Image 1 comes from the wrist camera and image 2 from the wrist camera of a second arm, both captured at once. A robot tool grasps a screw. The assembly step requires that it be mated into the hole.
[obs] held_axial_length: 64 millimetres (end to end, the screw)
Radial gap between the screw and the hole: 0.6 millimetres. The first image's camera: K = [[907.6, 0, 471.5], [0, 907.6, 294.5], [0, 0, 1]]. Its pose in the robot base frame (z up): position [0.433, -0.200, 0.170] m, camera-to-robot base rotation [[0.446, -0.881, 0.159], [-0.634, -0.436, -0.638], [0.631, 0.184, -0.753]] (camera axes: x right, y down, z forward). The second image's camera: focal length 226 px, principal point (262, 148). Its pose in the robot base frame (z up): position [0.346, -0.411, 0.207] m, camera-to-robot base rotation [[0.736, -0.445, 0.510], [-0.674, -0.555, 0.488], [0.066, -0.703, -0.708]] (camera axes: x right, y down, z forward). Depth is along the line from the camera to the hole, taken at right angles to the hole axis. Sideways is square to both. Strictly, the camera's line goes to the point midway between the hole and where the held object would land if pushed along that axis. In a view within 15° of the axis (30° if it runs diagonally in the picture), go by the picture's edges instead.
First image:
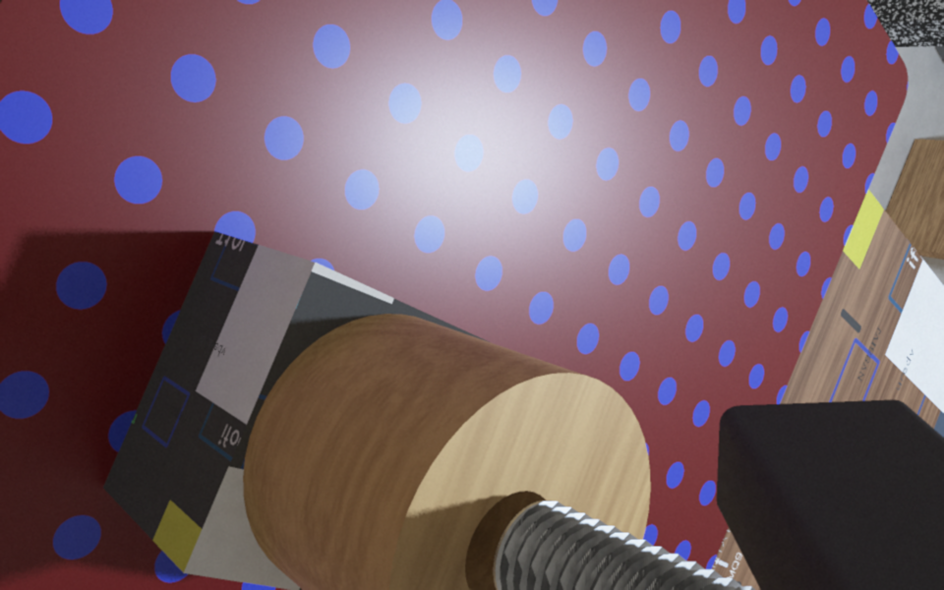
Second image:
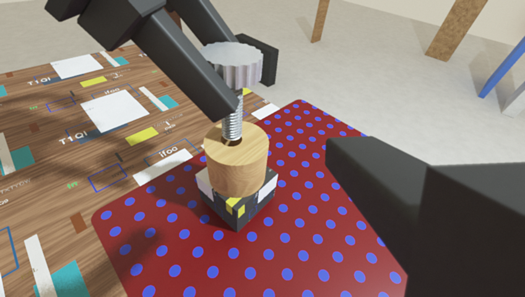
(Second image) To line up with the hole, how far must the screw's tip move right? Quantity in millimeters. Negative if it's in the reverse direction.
-1

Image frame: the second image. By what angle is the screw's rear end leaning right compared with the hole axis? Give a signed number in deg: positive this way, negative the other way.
1

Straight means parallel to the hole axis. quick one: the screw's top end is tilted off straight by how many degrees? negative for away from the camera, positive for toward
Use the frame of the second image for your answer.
-2°

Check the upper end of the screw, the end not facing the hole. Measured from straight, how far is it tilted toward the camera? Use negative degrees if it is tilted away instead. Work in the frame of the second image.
-2°

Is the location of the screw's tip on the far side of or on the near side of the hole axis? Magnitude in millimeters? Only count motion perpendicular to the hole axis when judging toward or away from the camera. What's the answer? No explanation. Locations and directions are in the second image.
far side, 1 mm

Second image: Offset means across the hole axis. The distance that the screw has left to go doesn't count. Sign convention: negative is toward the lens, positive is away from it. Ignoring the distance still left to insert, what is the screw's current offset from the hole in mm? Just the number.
1
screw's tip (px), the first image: (532, 553)
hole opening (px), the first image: (511, 548)
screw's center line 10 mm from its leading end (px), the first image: (585, 580)
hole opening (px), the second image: (231, 139)
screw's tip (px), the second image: (232, 134)
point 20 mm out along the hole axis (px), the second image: (230, 119)
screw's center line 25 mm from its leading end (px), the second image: (231, 107)
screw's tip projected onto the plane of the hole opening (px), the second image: (232, 138)
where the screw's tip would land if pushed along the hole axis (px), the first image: (512, 541)
